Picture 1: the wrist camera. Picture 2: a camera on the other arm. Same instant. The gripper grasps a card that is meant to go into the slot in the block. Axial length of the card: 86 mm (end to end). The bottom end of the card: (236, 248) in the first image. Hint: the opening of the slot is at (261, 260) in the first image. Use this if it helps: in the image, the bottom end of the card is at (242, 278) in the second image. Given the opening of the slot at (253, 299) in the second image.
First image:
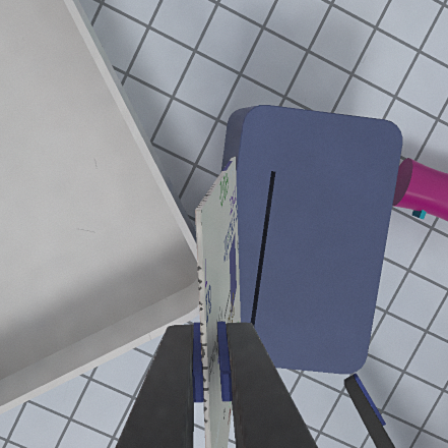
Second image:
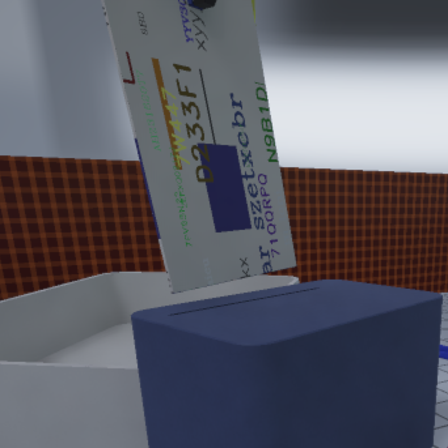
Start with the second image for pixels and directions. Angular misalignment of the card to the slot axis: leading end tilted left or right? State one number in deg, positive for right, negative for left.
8
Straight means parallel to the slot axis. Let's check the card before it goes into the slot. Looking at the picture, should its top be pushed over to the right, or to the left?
Right
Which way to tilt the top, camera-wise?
Toward the camera.
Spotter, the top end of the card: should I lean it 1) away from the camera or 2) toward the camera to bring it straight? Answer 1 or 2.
2
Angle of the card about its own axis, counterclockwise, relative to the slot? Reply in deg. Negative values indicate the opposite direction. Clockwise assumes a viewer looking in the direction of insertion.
9
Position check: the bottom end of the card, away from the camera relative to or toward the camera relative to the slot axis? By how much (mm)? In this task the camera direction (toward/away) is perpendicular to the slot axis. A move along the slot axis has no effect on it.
Away, 9.0 mm
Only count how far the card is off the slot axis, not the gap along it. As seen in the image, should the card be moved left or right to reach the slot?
Right
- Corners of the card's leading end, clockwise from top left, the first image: (232, 161), (235, 161), (240, 331), (237, 331)
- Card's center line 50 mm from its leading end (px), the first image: (223, 306)
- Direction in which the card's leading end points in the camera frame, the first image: [0.11, -0.17, 0.98]
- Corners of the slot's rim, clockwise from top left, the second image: (170, 314), (314, 288), (317, 288), (174, 315)
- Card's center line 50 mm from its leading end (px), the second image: (205, 90)
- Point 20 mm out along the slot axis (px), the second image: (249, 226)
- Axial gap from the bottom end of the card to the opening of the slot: 4.8 mm
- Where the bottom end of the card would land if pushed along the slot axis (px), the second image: (243, 294)
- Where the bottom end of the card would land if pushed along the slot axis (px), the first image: (235, 244)
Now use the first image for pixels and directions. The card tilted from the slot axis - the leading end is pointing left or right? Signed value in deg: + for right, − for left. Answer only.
9
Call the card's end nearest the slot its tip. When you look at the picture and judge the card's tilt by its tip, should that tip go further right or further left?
The tip should go further left.
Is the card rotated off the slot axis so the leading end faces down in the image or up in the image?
Up
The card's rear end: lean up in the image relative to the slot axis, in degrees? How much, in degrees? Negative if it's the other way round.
-2
